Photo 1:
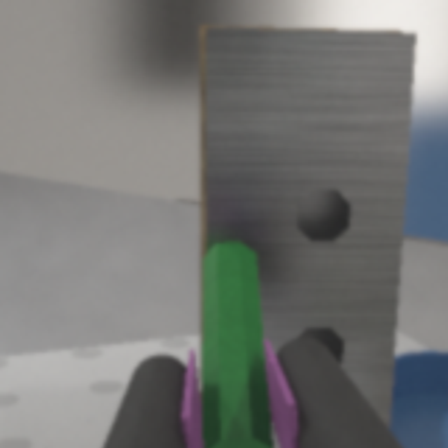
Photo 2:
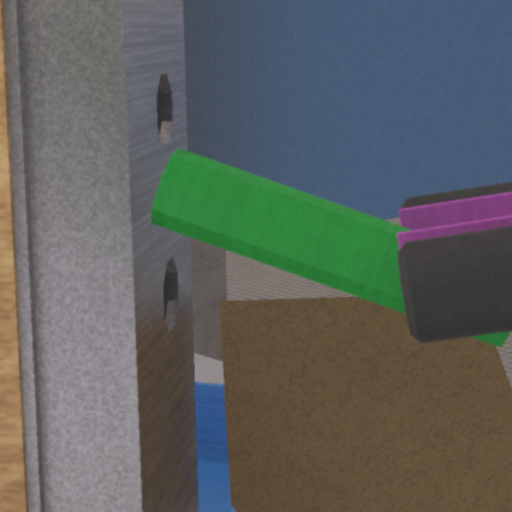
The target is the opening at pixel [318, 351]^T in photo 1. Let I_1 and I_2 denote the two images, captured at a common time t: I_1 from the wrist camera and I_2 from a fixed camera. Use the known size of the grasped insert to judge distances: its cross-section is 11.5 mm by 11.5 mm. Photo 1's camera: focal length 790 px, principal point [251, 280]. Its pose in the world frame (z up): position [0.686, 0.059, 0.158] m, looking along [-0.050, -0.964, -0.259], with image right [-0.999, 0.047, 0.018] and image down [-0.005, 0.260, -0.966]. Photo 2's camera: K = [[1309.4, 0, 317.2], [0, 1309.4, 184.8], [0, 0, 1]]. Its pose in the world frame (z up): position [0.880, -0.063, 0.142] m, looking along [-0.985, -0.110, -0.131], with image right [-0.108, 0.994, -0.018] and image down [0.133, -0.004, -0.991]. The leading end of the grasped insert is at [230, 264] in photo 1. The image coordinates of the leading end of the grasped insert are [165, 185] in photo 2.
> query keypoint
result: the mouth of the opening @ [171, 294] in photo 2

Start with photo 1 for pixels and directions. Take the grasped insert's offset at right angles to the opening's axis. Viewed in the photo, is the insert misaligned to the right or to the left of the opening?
Left
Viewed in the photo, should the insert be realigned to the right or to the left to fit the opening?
Right
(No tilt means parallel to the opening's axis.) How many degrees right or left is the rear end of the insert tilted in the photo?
5° left.
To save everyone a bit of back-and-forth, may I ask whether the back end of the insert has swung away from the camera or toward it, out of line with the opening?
Away
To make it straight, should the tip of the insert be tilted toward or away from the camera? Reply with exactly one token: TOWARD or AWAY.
AWAY
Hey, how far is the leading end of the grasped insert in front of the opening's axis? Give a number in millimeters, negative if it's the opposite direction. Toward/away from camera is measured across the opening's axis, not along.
+26.9
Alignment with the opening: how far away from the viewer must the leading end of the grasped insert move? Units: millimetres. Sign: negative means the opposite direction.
+26.9
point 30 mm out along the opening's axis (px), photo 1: [338, 405]
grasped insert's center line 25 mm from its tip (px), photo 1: [233, 337]
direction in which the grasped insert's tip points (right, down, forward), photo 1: [-0.05, -0.57, 0.82]
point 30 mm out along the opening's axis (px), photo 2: [343, 294]
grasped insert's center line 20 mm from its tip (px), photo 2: [286, 228]
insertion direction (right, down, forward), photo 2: [-0.99, 0.01, 0.10]
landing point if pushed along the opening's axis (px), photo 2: [138, 185]
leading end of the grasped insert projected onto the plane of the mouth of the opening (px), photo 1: [229, 260]
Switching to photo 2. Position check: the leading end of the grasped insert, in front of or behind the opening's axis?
in front
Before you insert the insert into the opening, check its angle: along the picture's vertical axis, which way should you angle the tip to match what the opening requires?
Down
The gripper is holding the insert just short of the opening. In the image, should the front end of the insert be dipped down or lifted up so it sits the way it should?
down
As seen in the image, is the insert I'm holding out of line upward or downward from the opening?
upward
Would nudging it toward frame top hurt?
Yes
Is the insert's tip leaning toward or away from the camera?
It's leaning toward the camera.
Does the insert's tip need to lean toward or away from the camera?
It needs to lean away from the camera.
